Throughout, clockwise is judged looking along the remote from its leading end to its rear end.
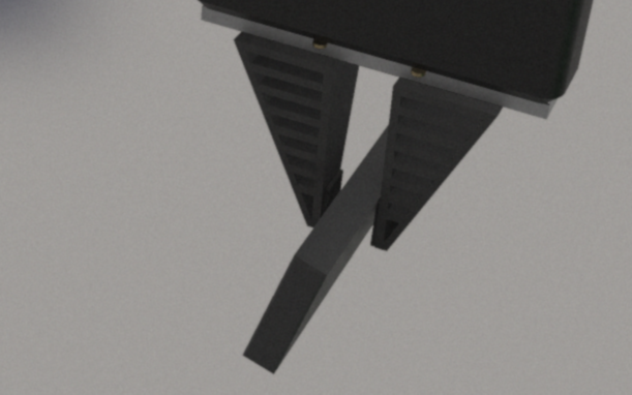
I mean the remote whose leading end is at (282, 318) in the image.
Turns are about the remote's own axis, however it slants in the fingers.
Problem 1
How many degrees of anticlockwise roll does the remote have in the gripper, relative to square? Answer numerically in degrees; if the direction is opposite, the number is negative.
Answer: -16
